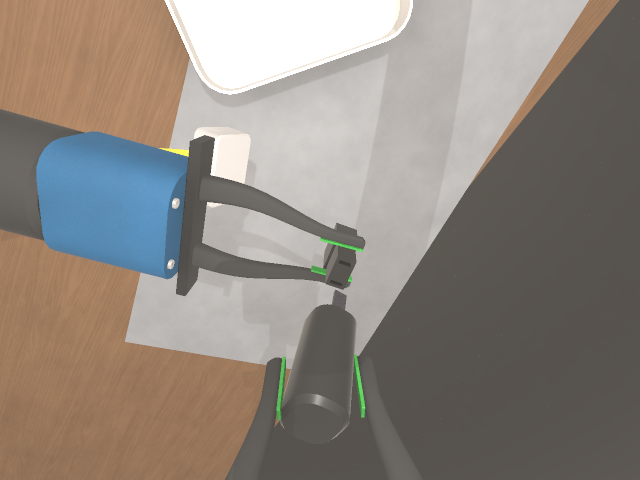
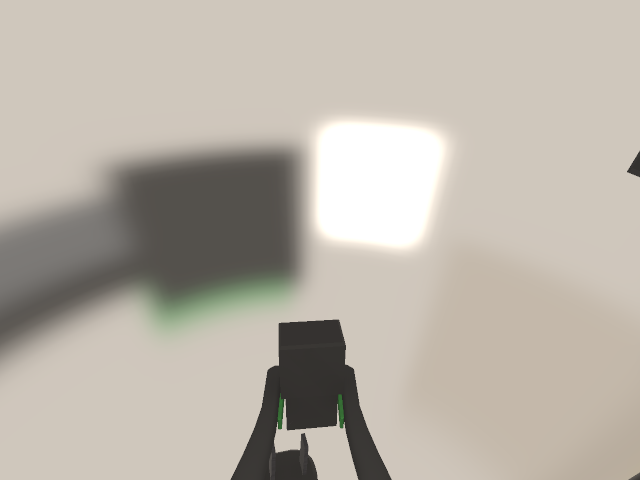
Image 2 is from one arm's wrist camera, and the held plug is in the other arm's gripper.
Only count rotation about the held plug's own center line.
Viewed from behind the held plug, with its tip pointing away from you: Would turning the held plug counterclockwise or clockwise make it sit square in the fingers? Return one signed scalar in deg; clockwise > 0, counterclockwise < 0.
-30
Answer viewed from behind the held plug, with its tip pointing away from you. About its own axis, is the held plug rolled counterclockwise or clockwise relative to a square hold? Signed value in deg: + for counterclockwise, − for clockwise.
-30
